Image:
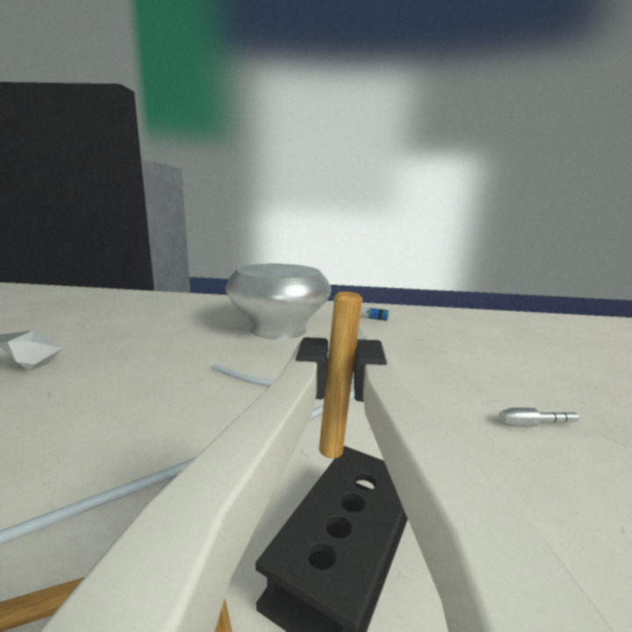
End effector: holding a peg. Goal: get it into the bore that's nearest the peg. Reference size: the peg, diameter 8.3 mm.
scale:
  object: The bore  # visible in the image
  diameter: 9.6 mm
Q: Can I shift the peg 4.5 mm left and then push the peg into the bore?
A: Not yet. That move goes the wrong way. Swing the peg's top 2.6° left, pivoting on its tip. Move the peg 4.5 mm right. Then guide it straight in.
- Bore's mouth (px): (338, 526)
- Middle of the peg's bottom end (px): (330, 452)
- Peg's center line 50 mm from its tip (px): (346, 313)
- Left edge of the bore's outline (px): (325, 524)
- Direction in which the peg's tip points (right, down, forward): [-0.08, 0.95, 0.30]
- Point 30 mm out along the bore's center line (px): (343, 458)
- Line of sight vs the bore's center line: 42.3°
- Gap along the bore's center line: 32.3 mm
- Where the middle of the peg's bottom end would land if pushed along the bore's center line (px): (326, 525)
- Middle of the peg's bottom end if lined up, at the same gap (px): (343, 453)
